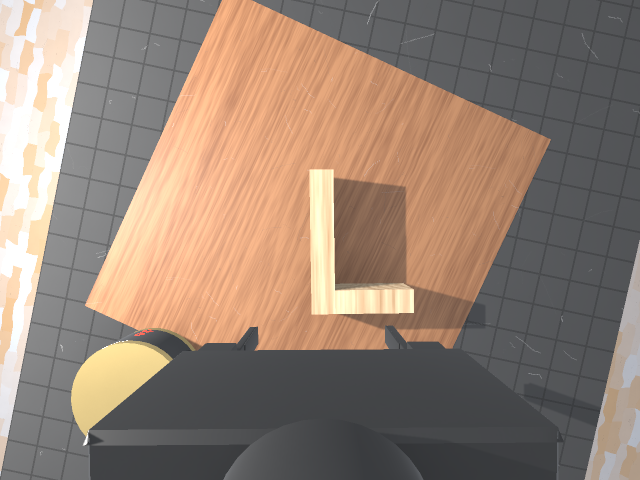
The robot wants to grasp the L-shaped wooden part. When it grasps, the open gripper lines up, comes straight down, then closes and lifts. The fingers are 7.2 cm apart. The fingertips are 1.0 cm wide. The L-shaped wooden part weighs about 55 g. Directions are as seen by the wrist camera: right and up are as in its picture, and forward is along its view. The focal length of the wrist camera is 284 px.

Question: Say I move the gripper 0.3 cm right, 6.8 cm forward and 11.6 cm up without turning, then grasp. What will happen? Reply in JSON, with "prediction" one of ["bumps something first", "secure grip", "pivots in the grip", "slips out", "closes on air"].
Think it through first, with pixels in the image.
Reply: Open fingertips: (279, 163) and (369, 162)
Their height above the table: 1.5 cm
Way in: clear.
Between the pads: nothing. They close 0.4 cm to the side of it.
Answer: {"prediction": "closes on air"}
